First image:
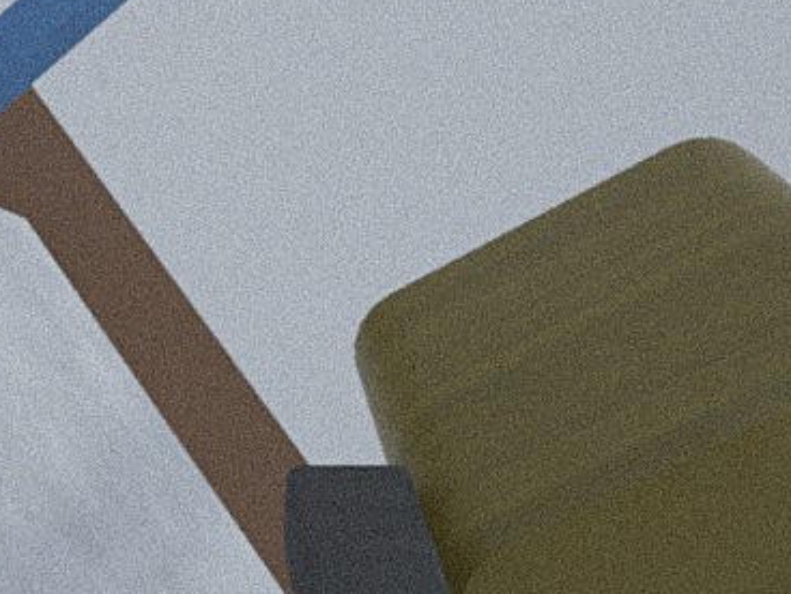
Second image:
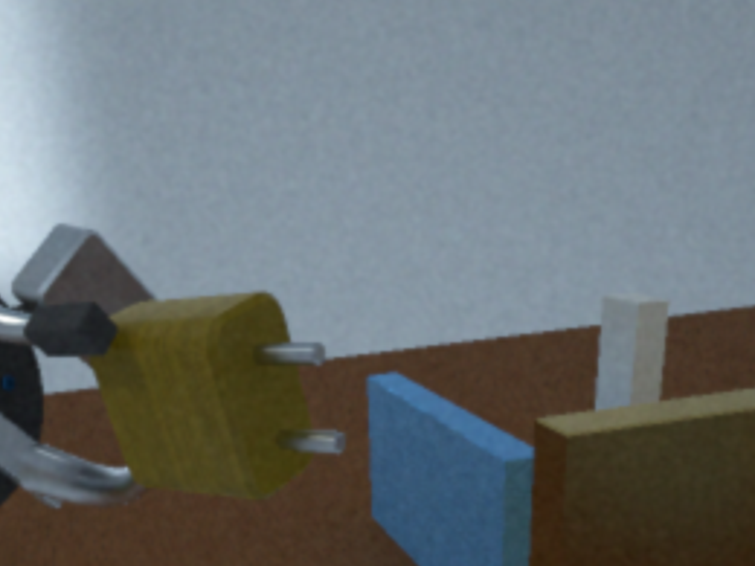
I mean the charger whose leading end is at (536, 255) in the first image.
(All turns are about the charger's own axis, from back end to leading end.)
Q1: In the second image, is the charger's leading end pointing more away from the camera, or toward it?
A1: Toward
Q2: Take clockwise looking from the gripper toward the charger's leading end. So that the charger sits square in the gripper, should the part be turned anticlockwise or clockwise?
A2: Clockwise
